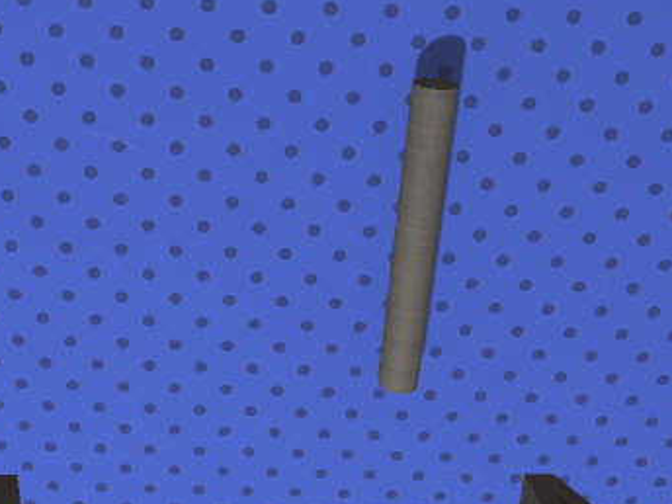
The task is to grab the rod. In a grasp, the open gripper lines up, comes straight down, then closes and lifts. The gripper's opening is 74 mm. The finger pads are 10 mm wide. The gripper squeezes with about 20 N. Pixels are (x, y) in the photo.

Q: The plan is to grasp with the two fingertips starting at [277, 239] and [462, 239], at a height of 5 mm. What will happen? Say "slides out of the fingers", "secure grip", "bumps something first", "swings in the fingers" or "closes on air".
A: secure grip
